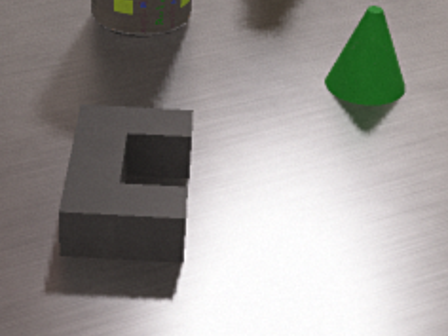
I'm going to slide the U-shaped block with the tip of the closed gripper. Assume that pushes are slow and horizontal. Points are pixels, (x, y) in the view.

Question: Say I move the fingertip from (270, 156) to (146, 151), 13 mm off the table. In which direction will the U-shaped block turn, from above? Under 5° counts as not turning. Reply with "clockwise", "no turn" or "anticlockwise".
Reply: anticlockwise
